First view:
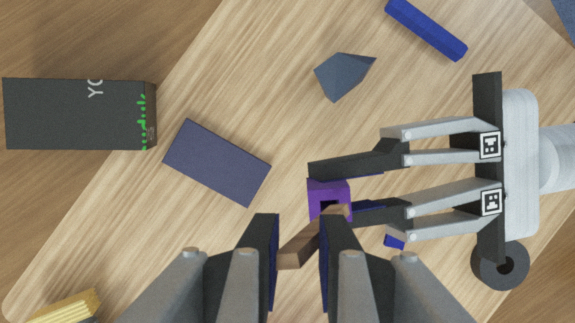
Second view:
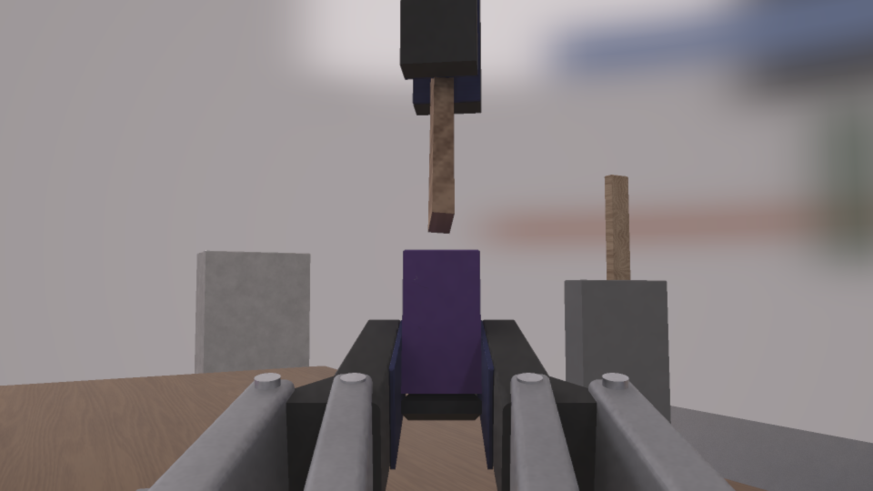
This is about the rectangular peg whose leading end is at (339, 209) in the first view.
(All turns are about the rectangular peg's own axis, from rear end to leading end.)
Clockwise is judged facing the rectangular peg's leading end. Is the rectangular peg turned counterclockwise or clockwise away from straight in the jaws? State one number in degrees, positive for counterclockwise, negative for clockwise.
-13

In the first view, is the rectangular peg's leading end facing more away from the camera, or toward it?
away
